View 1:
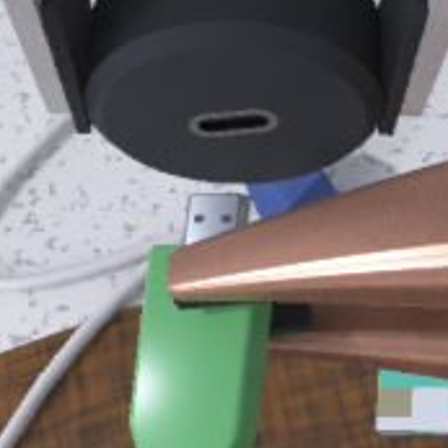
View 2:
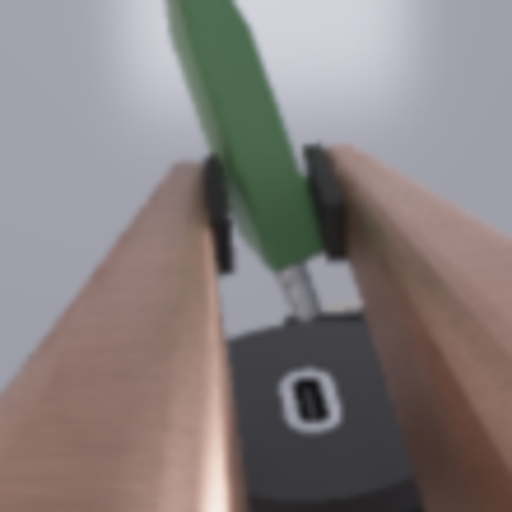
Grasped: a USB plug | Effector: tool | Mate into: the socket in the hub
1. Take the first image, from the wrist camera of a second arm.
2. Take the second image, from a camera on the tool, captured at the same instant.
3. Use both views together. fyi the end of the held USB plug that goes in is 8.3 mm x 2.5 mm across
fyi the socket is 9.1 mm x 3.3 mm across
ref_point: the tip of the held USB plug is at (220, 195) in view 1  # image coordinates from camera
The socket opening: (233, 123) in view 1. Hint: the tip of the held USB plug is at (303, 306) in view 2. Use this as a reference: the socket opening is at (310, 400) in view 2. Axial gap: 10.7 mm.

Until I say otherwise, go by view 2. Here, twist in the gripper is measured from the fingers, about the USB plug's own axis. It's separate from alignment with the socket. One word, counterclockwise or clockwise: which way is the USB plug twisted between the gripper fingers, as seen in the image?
counterclockwise
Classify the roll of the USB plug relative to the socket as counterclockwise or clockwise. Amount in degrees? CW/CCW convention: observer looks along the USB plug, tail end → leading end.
9° counterclockwise
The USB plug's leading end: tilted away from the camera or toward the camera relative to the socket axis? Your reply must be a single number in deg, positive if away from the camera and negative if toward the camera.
-7
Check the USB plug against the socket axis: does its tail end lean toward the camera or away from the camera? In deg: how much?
7° away
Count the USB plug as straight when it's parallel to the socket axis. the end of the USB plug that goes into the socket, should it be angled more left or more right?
left
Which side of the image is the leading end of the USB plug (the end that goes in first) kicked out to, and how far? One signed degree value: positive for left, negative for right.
-15°
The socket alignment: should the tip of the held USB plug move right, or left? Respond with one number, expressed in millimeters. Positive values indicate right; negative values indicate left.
0.2
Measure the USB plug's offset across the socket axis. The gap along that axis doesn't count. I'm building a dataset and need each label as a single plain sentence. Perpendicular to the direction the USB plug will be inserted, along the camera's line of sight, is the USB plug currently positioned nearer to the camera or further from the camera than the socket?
It is positioned further from the camera.
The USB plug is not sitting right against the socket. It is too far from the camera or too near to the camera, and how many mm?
Too far from the camera, by 1.4 mm.
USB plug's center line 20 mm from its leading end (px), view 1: (201, 352)
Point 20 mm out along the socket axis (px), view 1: (229, 260)
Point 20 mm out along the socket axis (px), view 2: (301, 231)
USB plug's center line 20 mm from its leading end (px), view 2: (240, 125)
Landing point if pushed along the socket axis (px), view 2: (307, 392)
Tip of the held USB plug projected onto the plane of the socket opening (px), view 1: (222, 124)
